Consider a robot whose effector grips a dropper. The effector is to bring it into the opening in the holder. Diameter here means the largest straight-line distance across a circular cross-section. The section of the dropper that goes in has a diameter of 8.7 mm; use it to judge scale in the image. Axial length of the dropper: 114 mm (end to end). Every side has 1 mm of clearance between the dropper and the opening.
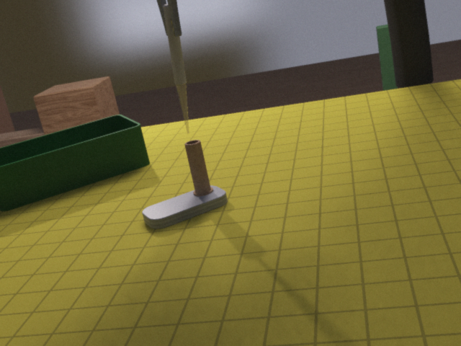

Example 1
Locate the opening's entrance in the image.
(192, 142)
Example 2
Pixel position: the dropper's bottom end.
(188, 133)
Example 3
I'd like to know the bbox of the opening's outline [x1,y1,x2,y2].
[186, 140, 198, 144]
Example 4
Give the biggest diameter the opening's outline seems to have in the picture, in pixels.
12
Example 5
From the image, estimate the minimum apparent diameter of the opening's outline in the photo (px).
3
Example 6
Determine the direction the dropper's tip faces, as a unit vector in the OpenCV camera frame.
[0.11, 0.91, 0.41]
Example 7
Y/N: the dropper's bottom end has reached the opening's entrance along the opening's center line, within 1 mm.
No
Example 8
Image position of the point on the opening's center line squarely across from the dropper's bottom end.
(190, 135)
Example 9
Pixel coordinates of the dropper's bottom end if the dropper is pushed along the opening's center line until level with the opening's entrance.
(189, 140)
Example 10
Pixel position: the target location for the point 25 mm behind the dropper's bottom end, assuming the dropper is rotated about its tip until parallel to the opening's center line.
(182, 106)
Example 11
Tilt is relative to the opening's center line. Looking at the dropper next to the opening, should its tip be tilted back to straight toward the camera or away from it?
Its tip should be tilted back toward the camera.
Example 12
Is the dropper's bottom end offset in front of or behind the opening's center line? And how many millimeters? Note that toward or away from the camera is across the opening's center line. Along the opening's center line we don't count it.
Hard to tell from this view: probably between 5.0 mm behind and 19.0 mm behind. A closer look or another angle would help.
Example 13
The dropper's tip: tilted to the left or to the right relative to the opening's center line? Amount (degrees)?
4° left
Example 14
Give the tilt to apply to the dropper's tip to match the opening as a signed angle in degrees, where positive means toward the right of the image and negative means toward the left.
+4°
